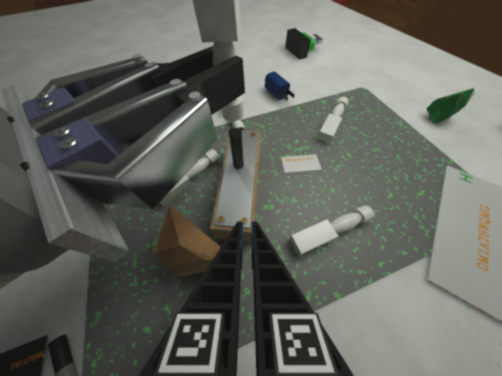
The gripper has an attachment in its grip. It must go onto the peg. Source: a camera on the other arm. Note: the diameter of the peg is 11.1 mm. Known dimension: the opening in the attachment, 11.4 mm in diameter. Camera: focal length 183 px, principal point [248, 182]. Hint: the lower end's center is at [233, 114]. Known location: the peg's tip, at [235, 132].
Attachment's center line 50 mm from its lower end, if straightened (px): [224, 31]
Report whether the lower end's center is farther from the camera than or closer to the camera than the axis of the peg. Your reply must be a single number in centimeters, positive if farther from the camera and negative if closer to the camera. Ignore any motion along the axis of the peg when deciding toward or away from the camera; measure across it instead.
+0.01
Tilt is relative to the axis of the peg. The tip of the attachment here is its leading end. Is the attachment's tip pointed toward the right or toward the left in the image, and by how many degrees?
Toward the right, 2°
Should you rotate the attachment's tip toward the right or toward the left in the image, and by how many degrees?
Toward the left, 2°
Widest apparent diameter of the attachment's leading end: 22 px
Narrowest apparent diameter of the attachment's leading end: 14 px
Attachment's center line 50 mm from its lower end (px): [221, 30]
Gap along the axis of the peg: 1.76 cm
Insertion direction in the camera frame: [0.02, 0.51, 0.86]
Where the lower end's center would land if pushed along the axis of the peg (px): [235, 132]
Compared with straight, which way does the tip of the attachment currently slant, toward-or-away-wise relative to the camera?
Toward the camera
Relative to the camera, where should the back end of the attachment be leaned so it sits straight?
Toward the camera
